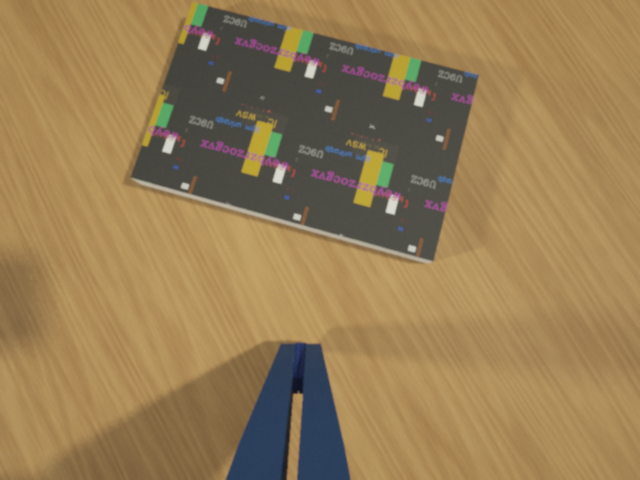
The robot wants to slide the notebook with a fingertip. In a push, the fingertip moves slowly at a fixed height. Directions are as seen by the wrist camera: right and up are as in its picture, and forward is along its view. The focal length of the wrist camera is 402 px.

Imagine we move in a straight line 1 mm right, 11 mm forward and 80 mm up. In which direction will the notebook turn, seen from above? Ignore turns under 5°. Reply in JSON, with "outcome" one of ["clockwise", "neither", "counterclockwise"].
{"outcome": "neither"}

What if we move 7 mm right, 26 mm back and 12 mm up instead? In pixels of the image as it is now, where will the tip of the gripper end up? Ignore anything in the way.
(314, 336)
